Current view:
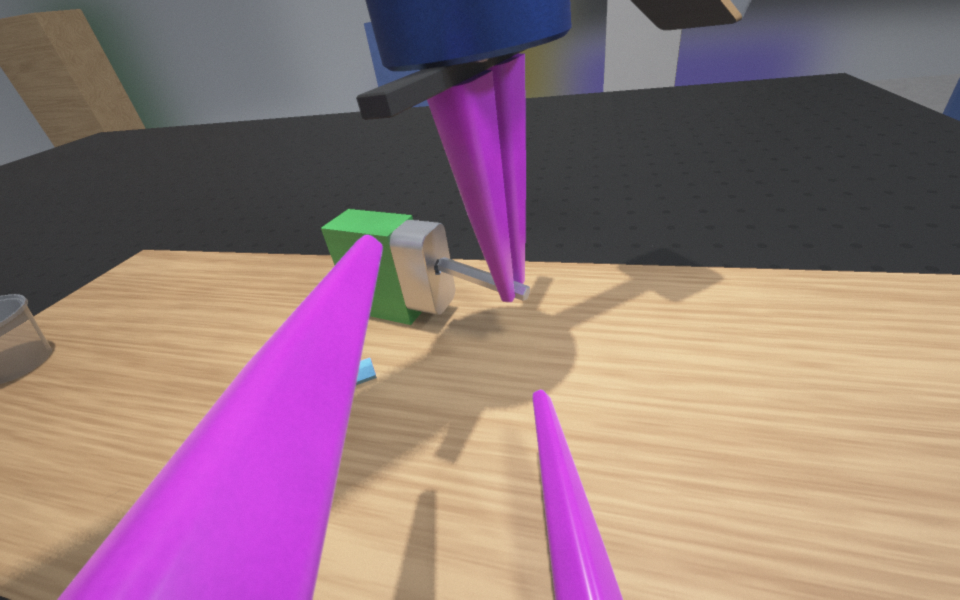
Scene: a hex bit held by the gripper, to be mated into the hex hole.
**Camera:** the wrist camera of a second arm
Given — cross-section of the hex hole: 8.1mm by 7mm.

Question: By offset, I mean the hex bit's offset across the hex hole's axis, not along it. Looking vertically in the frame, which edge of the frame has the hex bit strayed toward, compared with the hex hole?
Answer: The top edge
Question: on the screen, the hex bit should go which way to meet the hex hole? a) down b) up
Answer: a
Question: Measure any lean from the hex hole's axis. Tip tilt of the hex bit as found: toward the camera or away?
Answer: As found, the tip is tilted 2° away from the camera.
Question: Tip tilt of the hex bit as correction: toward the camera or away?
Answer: As correction, the tip should be tilted 2° toward the camera.
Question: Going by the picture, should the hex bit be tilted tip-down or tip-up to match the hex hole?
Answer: tip-down
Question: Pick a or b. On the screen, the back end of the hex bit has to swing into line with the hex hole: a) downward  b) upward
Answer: b
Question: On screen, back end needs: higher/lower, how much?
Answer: Higher, 10°
